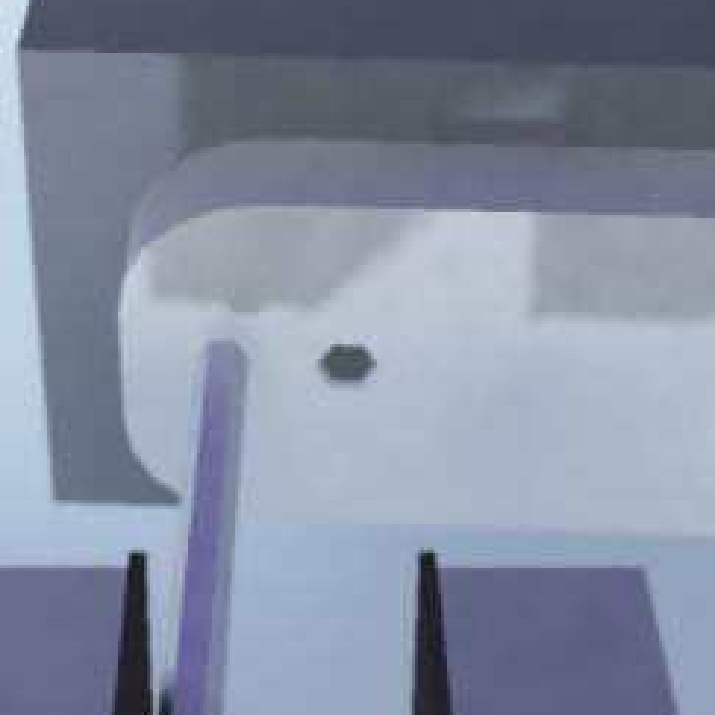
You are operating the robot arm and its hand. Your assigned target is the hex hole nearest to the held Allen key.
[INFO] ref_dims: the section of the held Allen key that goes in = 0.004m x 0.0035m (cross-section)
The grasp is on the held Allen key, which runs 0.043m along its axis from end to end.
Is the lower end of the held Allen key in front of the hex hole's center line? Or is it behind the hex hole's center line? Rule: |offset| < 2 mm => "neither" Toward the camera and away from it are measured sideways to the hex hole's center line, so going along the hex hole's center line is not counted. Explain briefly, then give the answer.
Tip at [222, 355], hex hole at [348, 367]
Gap along the axis ≈ 4.4 mm
Pushed straight in, it lands at [226, 312]
Its miss has a component of 48.9 px toward the viewer
Scale that way ≈ 9.29 px/mm
Offset = 48.9 / 9.29 = 5.3 mm
Answer: in front
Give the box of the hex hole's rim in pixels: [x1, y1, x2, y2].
[321, 349, 374, 385]
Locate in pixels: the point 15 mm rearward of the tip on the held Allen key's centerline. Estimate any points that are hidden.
[207, 525]
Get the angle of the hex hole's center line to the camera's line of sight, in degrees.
47
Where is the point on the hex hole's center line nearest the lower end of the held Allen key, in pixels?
[347, 412]
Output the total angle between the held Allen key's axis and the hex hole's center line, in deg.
0
